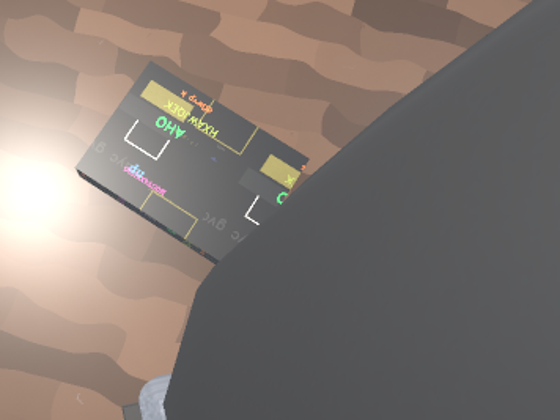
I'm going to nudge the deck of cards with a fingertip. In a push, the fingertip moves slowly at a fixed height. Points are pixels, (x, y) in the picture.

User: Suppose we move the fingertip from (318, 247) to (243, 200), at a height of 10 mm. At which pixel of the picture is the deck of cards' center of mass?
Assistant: (192, 167)

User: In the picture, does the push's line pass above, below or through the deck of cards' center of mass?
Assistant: Through it

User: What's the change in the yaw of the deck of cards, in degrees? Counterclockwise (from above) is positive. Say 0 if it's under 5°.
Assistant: 0
